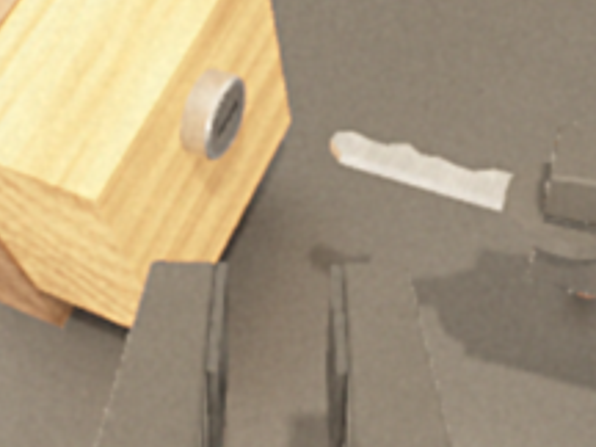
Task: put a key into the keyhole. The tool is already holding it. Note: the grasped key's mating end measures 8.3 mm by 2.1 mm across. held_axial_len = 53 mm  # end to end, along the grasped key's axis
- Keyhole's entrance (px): (227, 119)
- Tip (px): (333, 140)
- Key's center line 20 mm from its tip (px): (438, 172)
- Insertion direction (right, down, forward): [-0.91, -0.32, 0.28]
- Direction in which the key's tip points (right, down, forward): [-0.93, -0.28, 0.25]
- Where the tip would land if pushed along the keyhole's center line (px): (217, 101)

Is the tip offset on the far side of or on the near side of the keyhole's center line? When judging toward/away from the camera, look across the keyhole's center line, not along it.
Near side

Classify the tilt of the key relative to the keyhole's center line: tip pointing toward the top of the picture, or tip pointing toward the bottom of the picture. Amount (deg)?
2.1 deg down

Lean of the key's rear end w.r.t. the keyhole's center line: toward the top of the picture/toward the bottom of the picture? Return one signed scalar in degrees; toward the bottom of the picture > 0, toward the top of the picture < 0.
-2.1

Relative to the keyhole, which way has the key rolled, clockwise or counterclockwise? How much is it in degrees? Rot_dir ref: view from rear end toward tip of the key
Unclear from this view: probably between 44.0 deg clockwise and 16.0 deg clockwise. I'd look again from closer, or from another side.

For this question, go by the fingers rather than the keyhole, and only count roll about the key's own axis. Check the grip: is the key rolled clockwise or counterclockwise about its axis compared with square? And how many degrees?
Can't tell exactly from this view: somewhere between 20.0 deg clockwise and 9.0 deg counterclockwise. A closer look or another angle would help.
